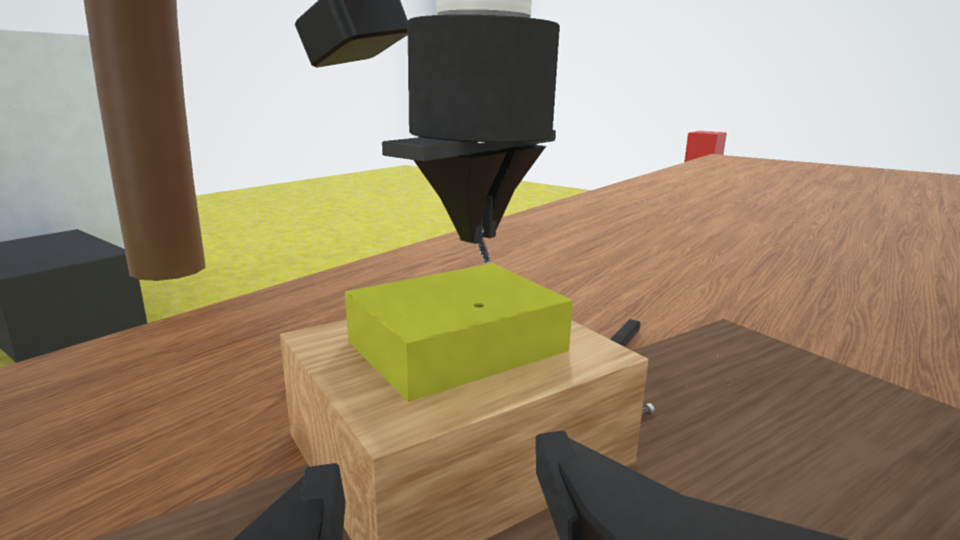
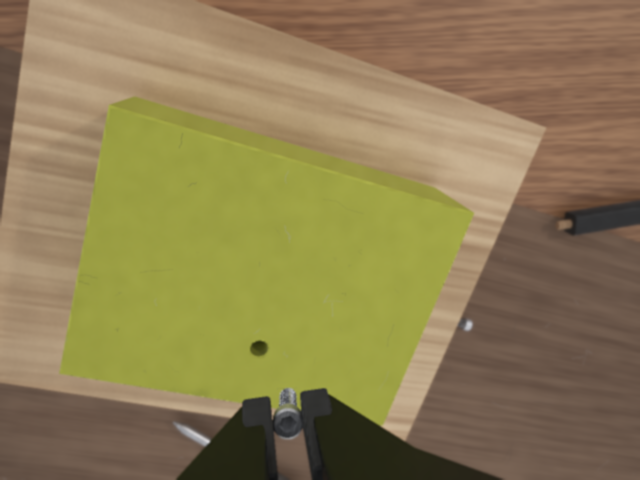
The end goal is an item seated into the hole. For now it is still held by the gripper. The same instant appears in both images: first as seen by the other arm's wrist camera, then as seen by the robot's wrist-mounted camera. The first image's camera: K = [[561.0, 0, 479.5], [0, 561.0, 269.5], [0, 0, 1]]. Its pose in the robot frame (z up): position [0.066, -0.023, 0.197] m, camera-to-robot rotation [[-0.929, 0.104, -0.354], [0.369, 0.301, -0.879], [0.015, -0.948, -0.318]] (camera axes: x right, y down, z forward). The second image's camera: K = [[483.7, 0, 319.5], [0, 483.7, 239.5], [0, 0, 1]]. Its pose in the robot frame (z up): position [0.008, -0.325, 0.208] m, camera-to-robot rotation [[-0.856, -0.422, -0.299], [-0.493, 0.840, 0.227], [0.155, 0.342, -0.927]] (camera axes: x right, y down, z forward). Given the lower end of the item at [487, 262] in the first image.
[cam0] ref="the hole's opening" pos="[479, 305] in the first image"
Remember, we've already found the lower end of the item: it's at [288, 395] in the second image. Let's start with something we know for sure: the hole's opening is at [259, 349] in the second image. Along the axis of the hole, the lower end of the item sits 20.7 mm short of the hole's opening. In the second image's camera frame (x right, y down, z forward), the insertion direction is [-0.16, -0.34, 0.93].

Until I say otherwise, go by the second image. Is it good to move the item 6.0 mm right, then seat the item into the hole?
No. That move goes the wrong way. Swing the item's back end 4° right and 21° to the far side, pivoting on its tip. Shift the item 6.0 mm left. Then push it straight in.
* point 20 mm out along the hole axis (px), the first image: [479, 266]
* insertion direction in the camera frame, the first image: [-0.02, 0.95, 0.32]
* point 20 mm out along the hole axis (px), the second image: [262, 396]
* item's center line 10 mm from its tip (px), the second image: [287, 410]
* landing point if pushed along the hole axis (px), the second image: [281, 348]
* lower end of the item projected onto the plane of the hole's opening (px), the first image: [486, 301]

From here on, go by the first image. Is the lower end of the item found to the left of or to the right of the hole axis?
right

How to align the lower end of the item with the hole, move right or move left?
left

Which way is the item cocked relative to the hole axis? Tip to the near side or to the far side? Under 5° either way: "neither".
near side

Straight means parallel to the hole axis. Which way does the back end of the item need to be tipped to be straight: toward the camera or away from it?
The back end needs to be tipped toward the camera.
